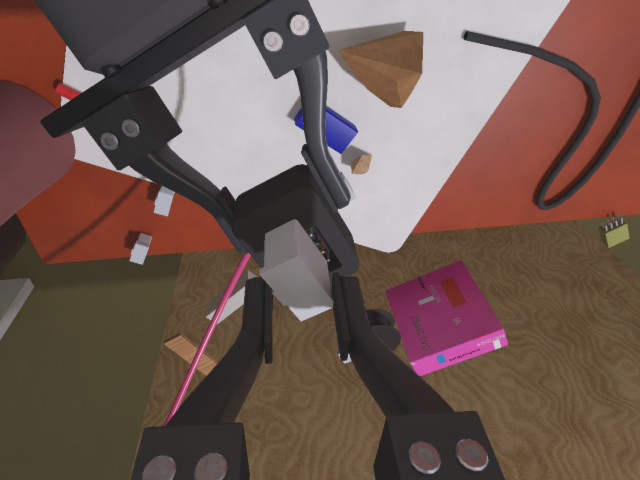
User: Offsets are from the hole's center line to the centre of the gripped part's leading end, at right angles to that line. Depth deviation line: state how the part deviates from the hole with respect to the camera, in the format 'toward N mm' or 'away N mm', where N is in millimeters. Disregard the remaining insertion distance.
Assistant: toward 9.5 mm

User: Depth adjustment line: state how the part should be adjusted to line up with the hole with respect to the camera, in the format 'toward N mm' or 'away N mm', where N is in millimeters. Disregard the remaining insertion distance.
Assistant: away 9.5 mm

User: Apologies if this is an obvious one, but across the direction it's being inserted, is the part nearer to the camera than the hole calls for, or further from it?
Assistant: nearer

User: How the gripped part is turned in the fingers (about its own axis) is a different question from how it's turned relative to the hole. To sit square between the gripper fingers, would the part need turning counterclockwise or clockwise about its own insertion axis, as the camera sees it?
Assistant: Clockwise

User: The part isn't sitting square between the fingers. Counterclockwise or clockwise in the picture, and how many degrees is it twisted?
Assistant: Counterclockwise, 31°

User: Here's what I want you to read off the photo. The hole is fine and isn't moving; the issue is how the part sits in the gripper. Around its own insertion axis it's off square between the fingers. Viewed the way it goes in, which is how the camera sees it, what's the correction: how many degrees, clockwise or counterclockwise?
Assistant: 31 degrees clockwise

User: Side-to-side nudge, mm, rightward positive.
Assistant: 5.5 mm
